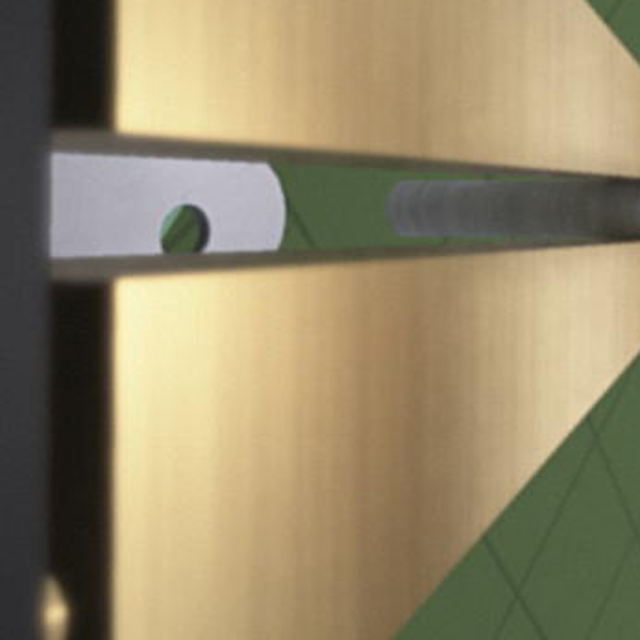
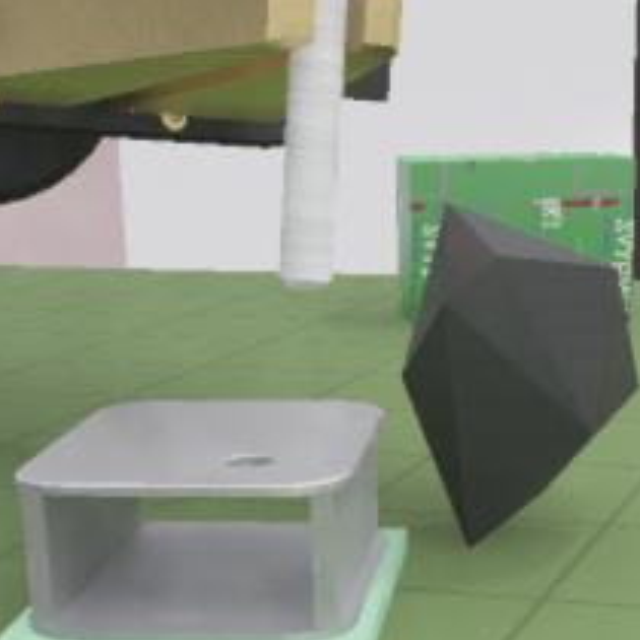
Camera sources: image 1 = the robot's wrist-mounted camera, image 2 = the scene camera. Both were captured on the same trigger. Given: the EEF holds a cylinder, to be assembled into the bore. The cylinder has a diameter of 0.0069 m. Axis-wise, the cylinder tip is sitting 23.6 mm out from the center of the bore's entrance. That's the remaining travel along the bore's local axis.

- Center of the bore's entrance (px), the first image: [185, 234]
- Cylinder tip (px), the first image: [396, 207]
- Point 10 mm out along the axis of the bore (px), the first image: [254, 243]
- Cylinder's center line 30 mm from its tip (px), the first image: [618, 209]
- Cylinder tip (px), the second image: [305, 287]
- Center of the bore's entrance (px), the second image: [249, 460]
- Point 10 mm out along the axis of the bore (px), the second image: [246, 387]
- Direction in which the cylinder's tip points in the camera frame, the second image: [-0.07, 0.95, 0.30]
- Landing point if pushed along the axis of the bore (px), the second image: [311, 465]
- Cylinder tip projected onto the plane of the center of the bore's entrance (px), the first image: [237, 189]

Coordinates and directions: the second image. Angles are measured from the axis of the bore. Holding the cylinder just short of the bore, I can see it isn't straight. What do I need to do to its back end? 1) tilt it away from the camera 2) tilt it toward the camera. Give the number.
2

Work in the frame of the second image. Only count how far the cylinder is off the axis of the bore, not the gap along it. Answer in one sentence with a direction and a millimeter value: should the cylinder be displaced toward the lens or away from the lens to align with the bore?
It should be displaced 4 mm away from the lens.

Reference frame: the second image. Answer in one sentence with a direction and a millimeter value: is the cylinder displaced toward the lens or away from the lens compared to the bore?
It is displaced 4 mm toward the lens.

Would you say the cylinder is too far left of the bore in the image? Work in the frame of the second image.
No

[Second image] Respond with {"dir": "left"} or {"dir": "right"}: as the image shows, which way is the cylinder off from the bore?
{"dir": "right"}

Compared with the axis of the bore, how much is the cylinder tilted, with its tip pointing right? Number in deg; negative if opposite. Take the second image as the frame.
-5.0

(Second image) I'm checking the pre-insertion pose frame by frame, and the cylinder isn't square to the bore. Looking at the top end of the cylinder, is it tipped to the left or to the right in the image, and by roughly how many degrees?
To the right, about 5.0°
